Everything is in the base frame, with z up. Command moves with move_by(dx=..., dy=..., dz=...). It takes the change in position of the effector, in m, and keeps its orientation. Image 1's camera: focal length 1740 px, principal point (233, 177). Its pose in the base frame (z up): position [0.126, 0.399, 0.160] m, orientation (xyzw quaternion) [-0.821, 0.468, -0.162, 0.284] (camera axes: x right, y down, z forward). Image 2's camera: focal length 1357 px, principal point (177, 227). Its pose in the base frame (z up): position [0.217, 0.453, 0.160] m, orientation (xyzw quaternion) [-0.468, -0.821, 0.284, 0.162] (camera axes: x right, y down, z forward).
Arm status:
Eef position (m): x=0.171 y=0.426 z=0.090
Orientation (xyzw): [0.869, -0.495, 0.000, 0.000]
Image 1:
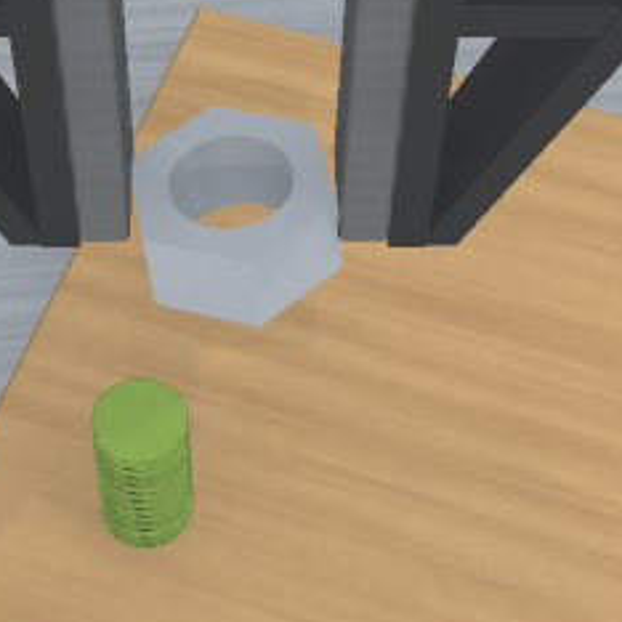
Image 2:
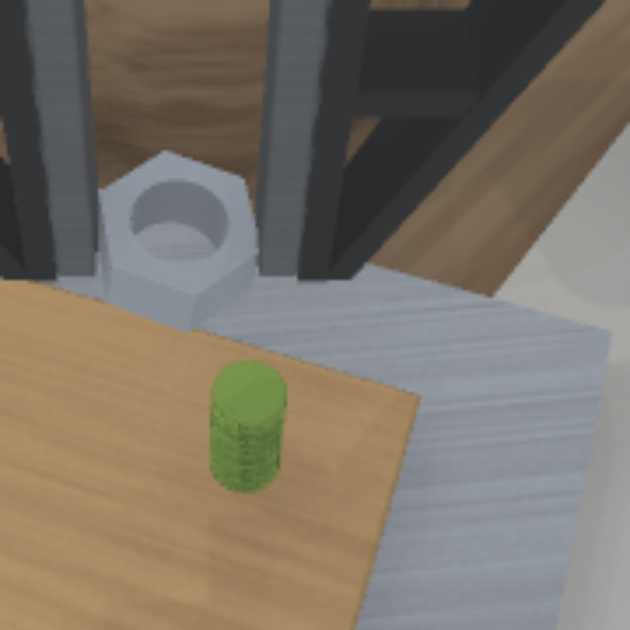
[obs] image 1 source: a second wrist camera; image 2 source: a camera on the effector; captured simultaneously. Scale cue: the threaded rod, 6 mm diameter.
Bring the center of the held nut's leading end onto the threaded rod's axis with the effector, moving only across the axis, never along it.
move_by(dx=-0.003, dy=0.005, dz=0.000)
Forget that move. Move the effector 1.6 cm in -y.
move_by(dx=0.000, dy=-0.016, dz=0.000)
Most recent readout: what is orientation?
[0.869, -0.495, 0.000, 0.000]
